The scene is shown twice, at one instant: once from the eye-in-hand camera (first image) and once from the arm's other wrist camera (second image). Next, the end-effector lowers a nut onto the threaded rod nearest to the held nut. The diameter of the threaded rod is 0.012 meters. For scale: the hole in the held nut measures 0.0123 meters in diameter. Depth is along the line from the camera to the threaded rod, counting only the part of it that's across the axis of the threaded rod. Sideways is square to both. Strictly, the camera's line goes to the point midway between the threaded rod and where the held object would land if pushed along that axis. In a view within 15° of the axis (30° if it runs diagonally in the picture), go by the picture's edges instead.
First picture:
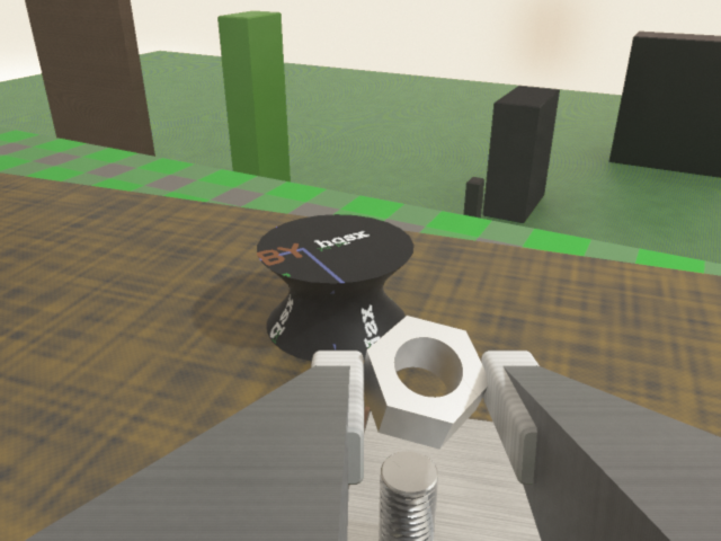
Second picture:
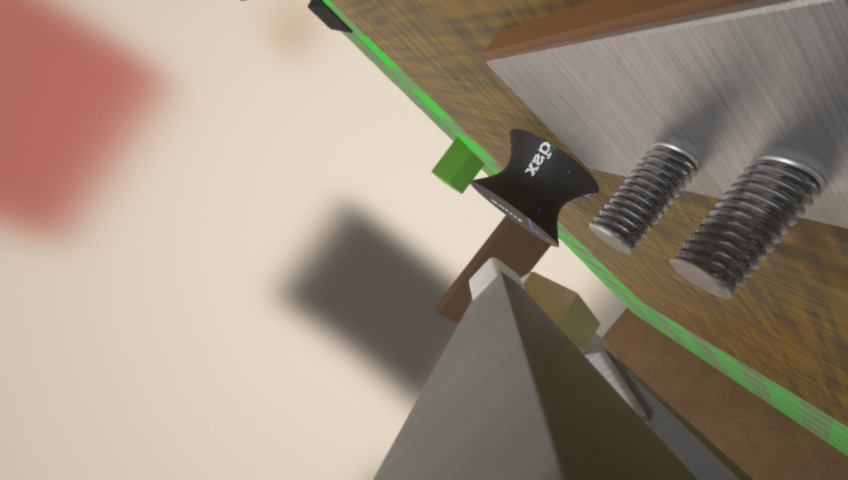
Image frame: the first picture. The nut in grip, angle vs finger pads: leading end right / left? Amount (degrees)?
left, 7 deg
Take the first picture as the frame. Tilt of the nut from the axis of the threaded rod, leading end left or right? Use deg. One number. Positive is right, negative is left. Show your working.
Leading end at (417,395)
10 mm back along its center line: (428,366)
If it were straight, that would be at (419,351)
The difference has a component of 9.6 px right
At about 5.69 px/mm, that's 9.6 / 5.69 = 1.7 mm
Its tail end leans asin(1.7 / 10) = 10° that way, so its leading end points left
Answer: -10
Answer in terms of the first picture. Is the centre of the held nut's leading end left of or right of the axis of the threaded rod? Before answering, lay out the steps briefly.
Leading end at (417,395), threaded rod at (409,470)
Gap along the axis ≈ 18.9 mm
Pushed straight on, it lands at (413,469)
Its miss has a component of 3.7 px right
Scale that way ≈ 5.01 px/mm
Offset = 3.7 / 5.01 = 0.7 mm
Answer: right
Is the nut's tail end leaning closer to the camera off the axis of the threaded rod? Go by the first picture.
yes
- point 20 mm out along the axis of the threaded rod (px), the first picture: (413,391)
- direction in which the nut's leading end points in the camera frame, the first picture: [-0.13, 0.65, 0.75]
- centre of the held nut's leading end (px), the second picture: (556,300)
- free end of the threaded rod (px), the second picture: (609,240)
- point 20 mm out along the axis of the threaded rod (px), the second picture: (556,306)
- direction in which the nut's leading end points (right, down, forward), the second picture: [0.61, -0.73, 0.30]
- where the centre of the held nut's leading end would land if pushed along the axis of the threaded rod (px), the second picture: (606,238)
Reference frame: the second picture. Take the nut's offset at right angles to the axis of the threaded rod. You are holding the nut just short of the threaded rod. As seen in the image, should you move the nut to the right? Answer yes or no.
Yes
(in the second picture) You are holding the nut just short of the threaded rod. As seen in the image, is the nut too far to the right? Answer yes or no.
No
